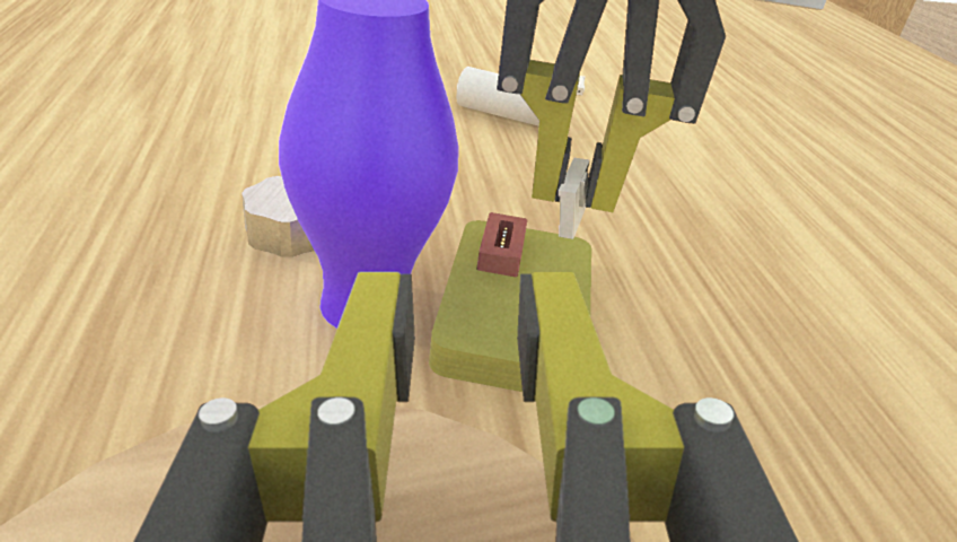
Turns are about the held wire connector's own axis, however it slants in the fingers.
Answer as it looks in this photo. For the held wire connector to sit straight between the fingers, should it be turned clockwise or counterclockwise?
counterclockwise
